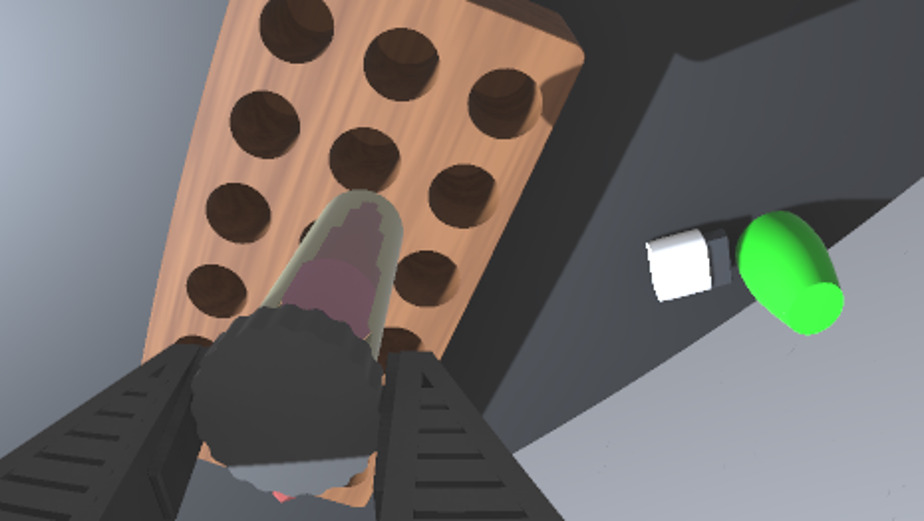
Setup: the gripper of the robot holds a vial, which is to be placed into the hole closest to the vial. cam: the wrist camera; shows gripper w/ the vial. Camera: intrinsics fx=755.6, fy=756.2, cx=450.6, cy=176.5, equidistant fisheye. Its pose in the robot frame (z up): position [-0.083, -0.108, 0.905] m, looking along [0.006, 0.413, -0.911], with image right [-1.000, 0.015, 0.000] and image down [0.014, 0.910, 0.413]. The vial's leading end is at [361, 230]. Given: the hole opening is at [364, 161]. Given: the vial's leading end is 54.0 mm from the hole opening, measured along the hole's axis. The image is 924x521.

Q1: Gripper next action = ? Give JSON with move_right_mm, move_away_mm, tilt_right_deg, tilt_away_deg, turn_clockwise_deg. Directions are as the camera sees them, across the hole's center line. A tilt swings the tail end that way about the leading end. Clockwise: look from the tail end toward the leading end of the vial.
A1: {"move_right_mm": -3.6, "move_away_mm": 5.2, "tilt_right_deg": 3, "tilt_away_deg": 13, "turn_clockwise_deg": 0}
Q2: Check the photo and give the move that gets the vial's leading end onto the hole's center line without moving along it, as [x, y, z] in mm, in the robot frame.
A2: [4.9, 4.0, 0.0]
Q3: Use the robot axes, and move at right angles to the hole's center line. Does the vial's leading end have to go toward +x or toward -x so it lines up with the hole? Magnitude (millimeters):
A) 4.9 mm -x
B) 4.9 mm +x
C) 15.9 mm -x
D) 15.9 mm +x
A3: B
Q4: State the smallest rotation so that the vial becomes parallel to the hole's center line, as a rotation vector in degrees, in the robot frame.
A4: [-13, 0, 0]
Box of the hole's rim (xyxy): [328, 127, 401, 194]
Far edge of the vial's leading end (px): [352, 265]
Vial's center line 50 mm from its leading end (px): [332, 299]
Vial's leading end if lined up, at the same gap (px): [343, 244]
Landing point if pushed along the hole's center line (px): [379, 149]
